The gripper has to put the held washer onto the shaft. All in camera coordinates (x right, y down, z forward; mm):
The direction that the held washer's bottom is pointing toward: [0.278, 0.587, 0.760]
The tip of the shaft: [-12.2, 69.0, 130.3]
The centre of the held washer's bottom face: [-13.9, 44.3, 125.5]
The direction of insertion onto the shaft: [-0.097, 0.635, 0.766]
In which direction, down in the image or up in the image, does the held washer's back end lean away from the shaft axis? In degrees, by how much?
down, 2°

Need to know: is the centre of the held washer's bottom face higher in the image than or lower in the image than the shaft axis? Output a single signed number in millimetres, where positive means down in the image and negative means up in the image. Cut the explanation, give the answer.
-16

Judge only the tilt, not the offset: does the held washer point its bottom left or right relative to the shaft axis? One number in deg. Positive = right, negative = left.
22

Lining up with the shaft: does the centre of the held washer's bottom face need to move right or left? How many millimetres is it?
right, 4 mm
